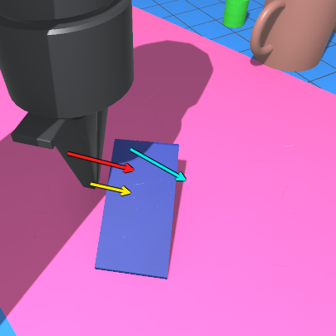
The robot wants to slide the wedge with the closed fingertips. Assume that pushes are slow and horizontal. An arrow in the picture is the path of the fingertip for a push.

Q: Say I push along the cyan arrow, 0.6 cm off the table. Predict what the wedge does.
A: It slides, and turns clockwise by about 20° (seen from above).
